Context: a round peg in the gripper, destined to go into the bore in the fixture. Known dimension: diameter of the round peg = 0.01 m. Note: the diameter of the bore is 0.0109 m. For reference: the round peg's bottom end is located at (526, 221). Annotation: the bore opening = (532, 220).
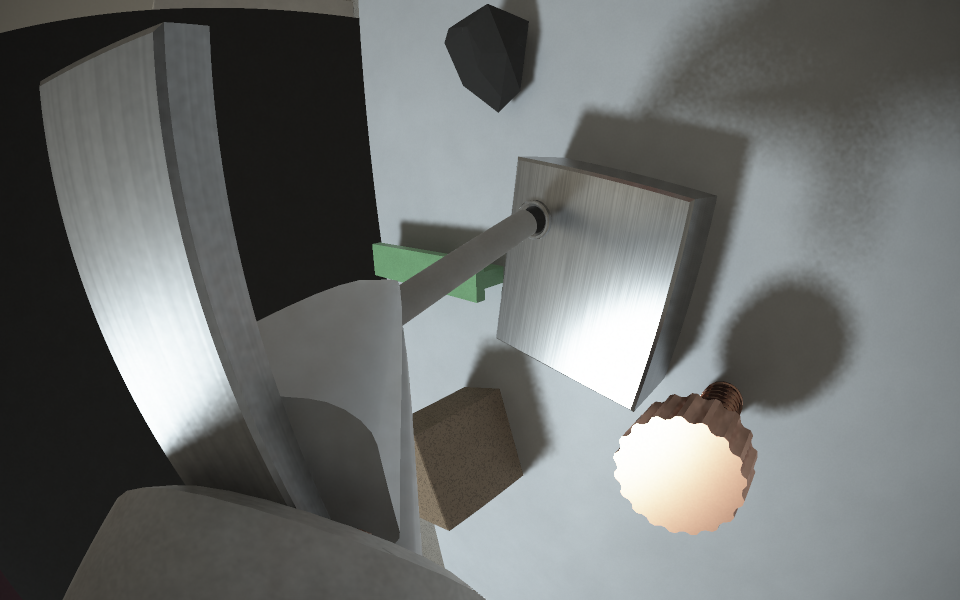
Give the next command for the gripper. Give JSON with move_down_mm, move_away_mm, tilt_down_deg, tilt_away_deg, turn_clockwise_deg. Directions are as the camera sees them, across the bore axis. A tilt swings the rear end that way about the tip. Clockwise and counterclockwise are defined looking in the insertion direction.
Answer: {"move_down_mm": -0.3, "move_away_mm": 4.9, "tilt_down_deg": -16, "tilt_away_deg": -4, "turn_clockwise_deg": 0}

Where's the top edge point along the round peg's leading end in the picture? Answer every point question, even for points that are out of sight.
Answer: (522, 210)

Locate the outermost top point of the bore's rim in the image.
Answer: (529, 206)

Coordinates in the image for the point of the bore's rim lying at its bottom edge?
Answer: (534, 233)

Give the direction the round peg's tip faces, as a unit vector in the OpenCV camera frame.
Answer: [0.66, -0.50, 0.56]

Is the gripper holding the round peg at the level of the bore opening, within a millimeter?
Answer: no

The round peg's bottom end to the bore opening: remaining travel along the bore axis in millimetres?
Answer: 9.9 mm

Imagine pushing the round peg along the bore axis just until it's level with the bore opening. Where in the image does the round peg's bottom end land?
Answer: (542, 219)

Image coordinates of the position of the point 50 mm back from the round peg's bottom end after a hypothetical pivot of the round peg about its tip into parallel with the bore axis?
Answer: (417, 242)
